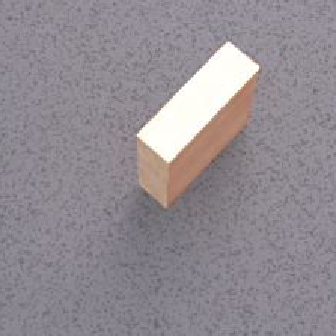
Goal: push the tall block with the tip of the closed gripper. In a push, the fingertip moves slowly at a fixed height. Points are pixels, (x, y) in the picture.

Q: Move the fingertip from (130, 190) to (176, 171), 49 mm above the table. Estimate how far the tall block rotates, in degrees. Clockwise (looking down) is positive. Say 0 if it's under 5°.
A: -16
